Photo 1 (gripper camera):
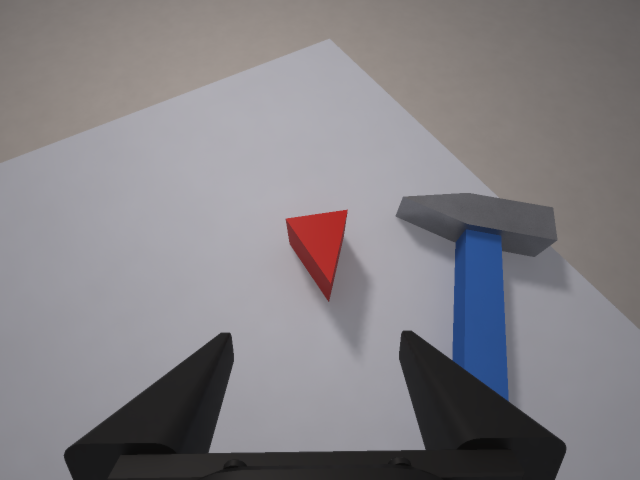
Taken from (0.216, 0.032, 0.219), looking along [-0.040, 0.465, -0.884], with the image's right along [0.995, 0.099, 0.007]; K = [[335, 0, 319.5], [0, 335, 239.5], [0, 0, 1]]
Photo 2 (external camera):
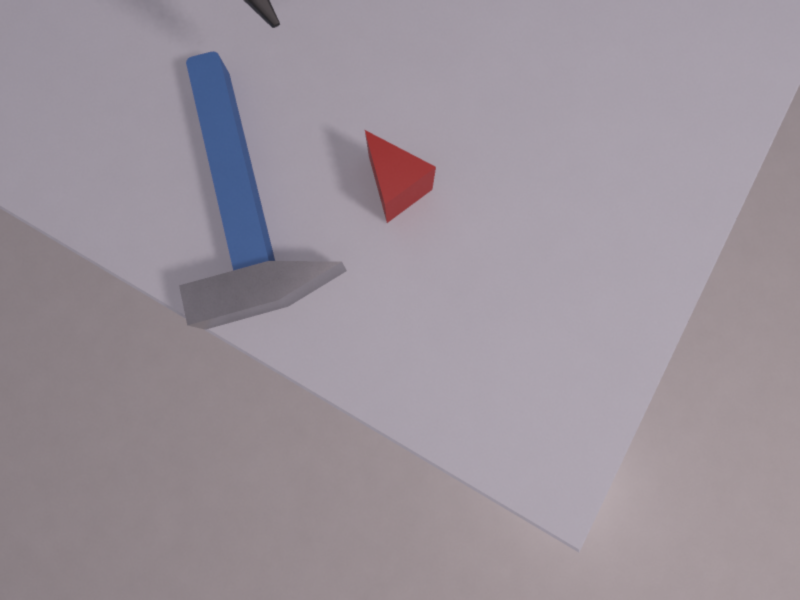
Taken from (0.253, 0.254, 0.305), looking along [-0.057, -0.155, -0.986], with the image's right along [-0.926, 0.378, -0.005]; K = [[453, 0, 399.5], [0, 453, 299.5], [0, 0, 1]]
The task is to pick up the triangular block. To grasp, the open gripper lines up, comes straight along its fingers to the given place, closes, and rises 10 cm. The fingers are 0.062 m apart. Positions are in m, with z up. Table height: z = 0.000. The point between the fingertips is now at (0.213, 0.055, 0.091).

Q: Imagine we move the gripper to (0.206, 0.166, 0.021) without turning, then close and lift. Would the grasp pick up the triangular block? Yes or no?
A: Yes

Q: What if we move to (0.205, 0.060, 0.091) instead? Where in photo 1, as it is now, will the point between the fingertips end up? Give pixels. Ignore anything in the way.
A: (297, 328)

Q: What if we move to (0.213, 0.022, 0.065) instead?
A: (308, 442)

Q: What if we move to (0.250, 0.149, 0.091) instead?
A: (409, 158)

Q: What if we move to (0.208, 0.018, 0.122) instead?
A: (280, 474)

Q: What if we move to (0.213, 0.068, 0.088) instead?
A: (320, 312)

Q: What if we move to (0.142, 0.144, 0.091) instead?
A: (193, 148)

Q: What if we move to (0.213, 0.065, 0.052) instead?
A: (318, 339)

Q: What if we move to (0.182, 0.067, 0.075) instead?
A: (247, 315)
